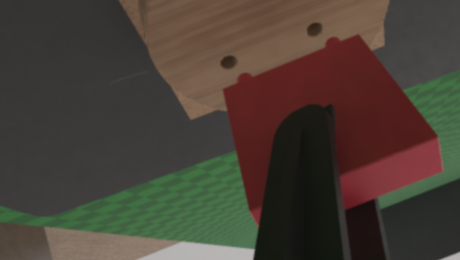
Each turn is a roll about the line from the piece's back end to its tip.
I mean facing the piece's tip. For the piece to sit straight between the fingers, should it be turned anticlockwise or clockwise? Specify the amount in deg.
Clockwise, 16°

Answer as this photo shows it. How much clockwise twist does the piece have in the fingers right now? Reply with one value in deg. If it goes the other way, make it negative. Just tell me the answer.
16
